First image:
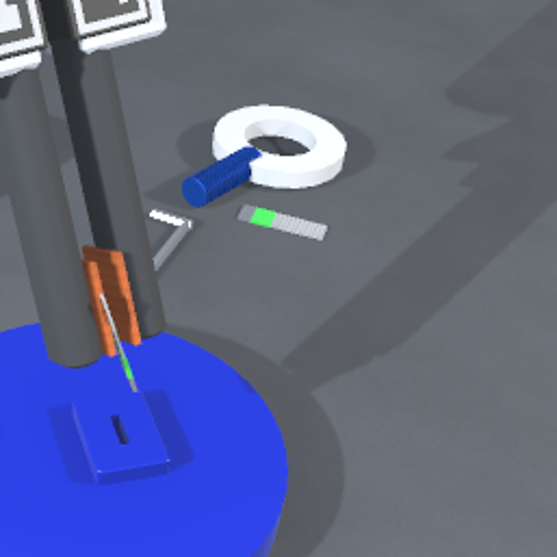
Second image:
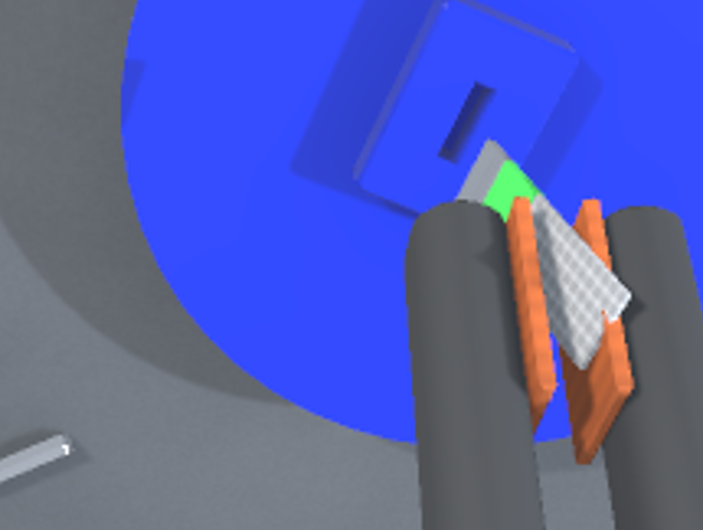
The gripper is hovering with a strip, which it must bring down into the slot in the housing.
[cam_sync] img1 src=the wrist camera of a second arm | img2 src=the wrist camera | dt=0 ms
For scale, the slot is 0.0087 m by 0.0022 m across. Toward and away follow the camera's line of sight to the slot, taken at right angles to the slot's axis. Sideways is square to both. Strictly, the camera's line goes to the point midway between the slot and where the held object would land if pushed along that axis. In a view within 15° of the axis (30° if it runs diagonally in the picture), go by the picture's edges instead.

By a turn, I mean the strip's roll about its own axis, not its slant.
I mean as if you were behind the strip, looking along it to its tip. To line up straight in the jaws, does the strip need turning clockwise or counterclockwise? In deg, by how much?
counterclockwise, 21°

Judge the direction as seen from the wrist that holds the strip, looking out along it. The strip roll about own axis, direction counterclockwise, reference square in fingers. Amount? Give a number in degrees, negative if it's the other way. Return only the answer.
-21
